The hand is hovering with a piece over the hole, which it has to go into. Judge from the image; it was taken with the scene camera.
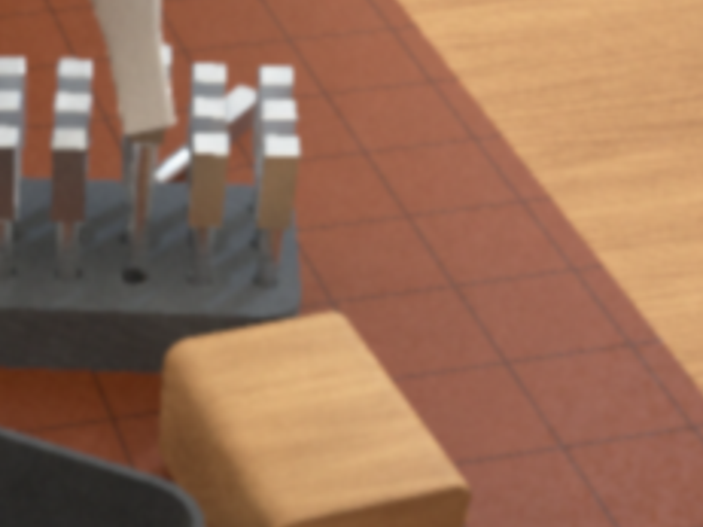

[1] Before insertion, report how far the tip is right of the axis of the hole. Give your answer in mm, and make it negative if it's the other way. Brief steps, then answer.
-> Tip at (137, 261), hole at (133, 275)
Gap along the axis ≈ 4.0 mm
Pushed straight in, it lands at (136, 273)
Its miss has a component of 2.7 px right
Scale that way ≈ 3.5 px/mm
Offset = 2.7 / 3.5 = 0.8 mm
=> +0.8
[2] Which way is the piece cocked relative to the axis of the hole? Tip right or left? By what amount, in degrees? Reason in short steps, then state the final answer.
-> Tip at (137, 261)
30 mm back along its center line: (144, 165)
If it were straight, that would be at (141, 166)
The difference has a component of 2.6 px right
At about 3.68 px/mm, that's 2.6 / 3.68 = 0.7 mm
Its tail end leans asin(0.7 / 30) = 1° that way, so its tip points left
=> left, 1°
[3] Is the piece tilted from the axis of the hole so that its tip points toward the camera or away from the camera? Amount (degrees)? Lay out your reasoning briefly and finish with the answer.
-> Tip at (137, 261)
30 mm back along its center line: (144, 165)
If it were straight, that would be at (141, 166)
The difference has a component of 1.6 px away from the camera
At about 1.96 px/mm, that's 1.6 / 1.96 = 0.8 mm
Its tail end leans asin(0.8 / 30) = 2° that way, so its tip points toward the camera
=> toward, 2°
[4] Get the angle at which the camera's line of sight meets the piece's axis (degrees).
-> 58°
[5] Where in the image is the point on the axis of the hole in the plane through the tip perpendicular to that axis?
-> (134, 263)
